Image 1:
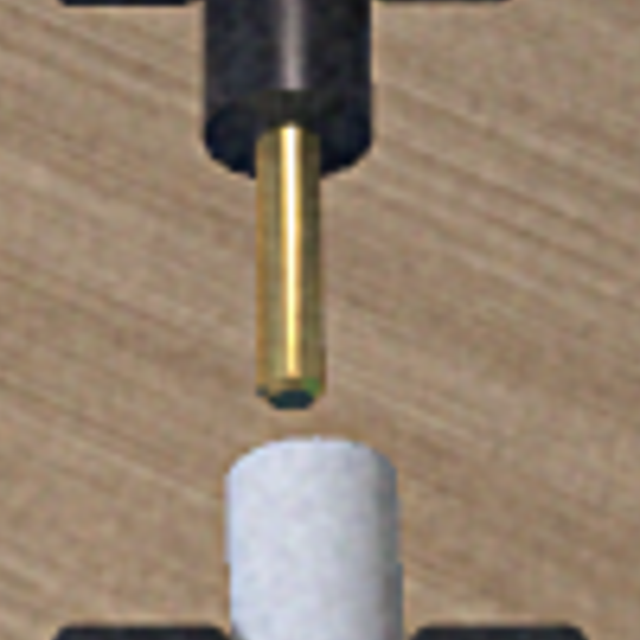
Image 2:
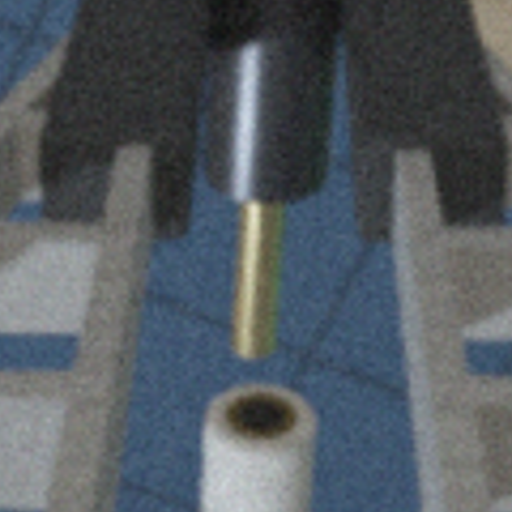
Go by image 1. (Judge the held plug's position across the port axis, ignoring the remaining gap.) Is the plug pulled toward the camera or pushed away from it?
pushed
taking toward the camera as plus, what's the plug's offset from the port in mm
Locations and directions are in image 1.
-1.7 mm
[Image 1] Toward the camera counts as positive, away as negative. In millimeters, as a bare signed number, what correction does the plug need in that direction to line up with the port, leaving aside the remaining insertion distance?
1.7
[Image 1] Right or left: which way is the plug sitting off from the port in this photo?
left
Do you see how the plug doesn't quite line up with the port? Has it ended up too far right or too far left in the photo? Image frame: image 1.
It's ended up too far left.
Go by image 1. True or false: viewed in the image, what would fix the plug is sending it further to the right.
True
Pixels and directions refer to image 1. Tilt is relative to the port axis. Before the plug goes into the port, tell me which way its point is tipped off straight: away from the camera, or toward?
Away
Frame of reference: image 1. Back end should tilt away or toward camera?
away
